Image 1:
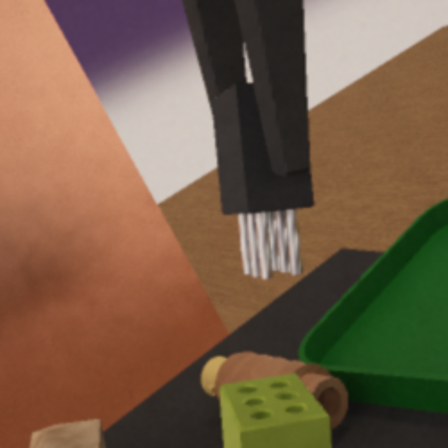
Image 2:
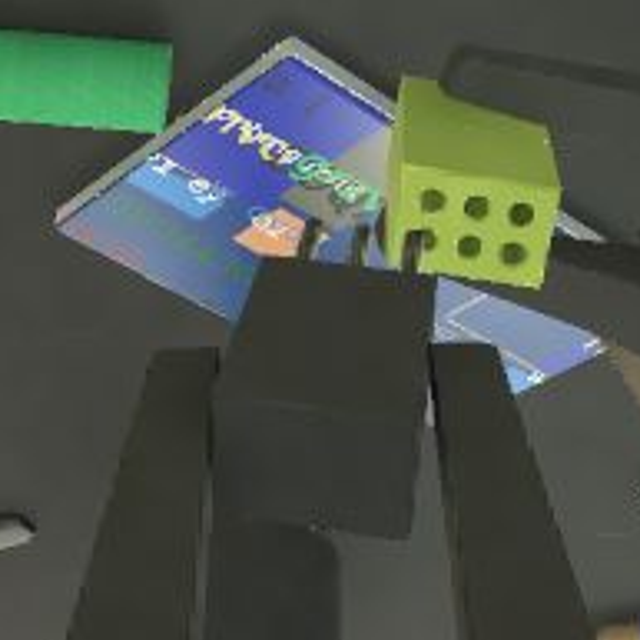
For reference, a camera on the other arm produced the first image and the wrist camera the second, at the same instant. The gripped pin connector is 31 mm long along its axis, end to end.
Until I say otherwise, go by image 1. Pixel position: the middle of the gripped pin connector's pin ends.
(272, 273)
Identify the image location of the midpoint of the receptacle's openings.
(270, 398)
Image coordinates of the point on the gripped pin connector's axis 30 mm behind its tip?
(254, 96)
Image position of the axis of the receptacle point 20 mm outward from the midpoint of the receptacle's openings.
(261, 268)
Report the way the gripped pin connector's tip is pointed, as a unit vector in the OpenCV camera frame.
[0.10, 0.99, -0.02]
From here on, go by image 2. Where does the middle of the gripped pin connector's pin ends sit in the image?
(362, 255)
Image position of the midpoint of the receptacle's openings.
(473, 228)
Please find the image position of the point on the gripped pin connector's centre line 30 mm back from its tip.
(312, 459)
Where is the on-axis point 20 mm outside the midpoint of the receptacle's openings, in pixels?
(485, 337)
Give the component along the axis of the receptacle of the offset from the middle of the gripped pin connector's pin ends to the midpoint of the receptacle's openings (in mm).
16.0 mm
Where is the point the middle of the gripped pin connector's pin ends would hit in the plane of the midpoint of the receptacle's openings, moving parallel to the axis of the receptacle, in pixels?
(365, 175)
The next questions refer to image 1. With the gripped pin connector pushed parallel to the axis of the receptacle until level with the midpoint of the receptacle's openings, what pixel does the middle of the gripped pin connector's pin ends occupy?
(278, 365)
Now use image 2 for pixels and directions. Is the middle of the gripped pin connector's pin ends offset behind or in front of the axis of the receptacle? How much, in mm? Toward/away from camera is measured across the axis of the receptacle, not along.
in front, 7.0 mm
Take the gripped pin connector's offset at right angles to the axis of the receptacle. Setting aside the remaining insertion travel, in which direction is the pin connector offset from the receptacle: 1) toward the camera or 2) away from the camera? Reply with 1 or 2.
1
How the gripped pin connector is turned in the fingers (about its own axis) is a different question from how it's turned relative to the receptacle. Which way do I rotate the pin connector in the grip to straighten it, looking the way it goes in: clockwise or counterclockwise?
counterclockwise
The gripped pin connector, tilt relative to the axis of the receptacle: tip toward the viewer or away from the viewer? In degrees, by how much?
away, 1 degree
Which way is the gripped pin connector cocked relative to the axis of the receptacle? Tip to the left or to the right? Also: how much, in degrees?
right, 6 degrees
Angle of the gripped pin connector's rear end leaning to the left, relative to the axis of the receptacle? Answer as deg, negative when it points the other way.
6
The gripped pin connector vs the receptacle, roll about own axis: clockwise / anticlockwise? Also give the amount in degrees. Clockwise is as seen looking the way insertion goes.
anticlockwise, 6 degrees
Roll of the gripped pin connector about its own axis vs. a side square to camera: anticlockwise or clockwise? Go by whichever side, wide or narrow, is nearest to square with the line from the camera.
anticlockwise
